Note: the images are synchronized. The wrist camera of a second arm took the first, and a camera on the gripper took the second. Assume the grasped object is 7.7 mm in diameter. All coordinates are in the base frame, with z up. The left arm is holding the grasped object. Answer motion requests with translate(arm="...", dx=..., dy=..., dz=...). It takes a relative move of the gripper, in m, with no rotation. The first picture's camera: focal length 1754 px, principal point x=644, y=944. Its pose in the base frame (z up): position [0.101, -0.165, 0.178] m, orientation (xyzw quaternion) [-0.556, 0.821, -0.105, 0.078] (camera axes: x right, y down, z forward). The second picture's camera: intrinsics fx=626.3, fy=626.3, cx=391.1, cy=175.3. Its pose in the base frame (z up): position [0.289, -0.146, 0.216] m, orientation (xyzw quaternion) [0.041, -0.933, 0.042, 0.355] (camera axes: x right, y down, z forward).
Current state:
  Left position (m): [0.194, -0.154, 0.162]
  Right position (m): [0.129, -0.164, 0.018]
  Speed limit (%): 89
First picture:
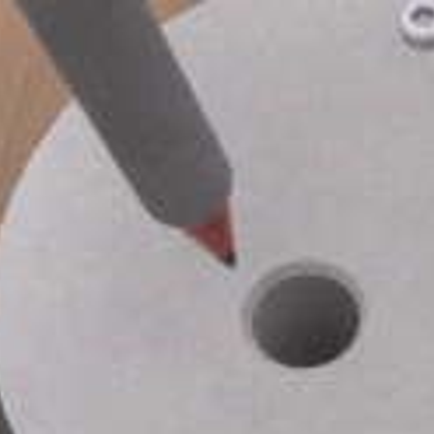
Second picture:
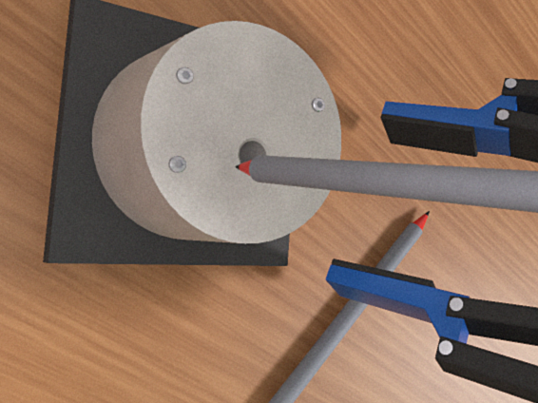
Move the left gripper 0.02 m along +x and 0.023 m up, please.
translate(arm="left", dx=0.020, dy=0.000, dz=0.023)
